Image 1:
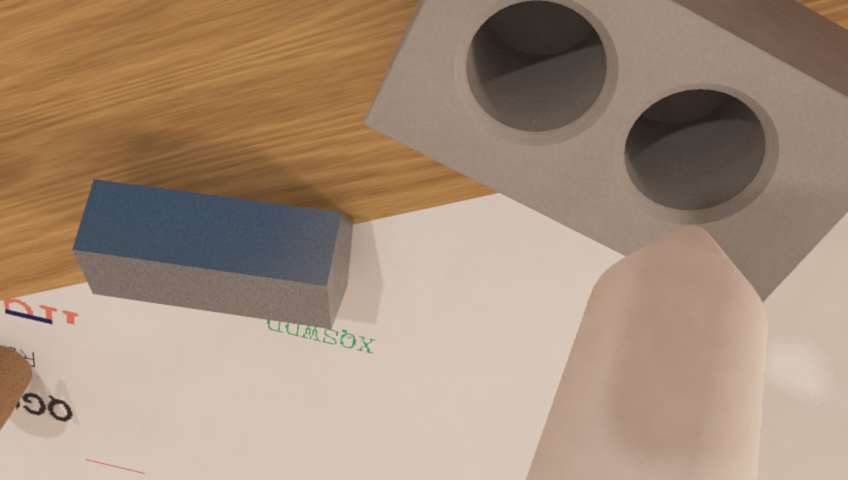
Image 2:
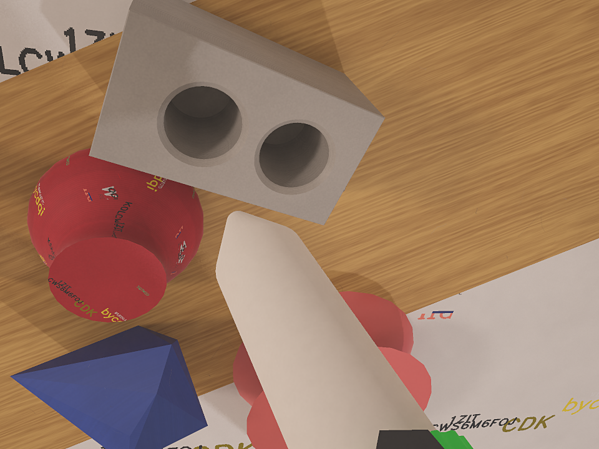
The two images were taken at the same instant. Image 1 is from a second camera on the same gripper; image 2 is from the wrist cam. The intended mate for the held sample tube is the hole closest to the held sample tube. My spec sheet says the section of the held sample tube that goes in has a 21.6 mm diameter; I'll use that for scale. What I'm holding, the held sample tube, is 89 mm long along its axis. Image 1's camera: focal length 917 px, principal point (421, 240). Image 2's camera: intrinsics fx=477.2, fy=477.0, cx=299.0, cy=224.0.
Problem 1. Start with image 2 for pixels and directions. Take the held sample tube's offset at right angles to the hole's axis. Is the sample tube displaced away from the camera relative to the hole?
Yes

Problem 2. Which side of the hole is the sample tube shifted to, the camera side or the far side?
The far side, 9.1 mm.

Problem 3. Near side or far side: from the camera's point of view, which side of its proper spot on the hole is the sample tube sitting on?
Far side

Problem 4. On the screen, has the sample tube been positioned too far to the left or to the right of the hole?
It has been positioned too far to the right.

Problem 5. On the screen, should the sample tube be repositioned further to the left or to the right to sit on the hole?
It should be repositioned further to the left.

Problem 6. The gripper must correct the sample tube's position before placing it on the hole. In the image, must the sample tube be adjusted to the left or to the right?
To the left

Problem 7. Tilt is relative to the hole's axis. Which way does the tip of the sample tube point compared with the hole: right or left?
Left
